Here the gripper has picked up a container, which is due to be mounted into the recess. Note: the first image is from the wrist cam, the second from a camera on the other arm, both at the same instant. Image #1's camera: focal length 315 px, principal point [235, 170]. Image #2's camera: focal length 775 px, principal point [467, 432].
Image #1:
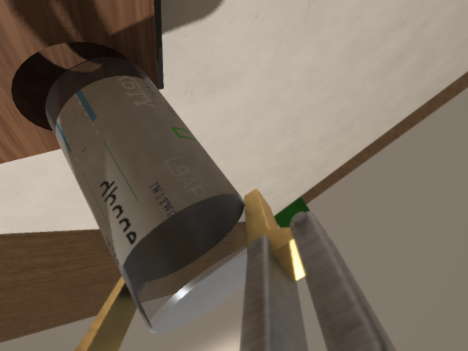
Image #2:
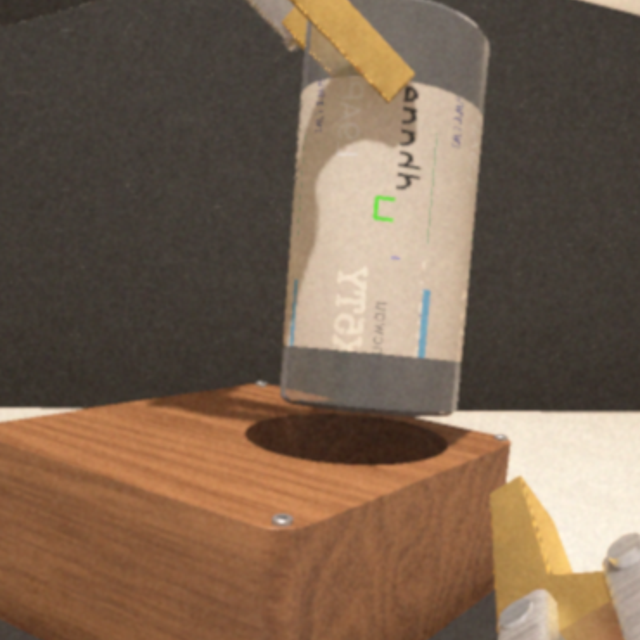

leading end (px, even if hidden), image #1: [102, 102]
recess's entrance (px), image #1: [82, 93]
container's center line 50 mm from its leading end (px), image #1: [136, 157]
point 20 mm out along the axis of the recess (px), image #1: [90, 116]
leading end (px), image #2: [368, 408]
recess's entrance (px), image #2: [348, 436]
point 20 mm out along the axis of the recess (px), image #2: [352, 383]
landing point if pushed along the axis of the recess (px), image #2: [367, 433]
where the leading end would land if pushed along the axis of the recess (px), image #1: [99, 92]
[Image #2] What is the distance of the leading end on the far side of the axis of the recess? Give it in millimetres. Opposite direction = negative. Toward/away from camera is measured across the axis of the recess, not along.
7.0
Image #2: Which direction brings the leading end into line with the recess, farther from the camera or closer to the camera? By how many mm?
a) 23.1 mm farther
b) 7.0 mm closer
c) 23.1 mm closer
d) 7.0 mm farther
b
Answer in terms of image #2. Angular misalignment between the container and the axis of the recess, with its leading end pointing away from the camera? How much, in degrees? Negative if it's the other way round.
-9
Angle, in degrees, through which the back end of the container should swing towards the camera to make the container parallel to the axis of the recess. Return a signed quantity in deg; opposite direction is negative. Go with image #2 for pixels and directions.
9
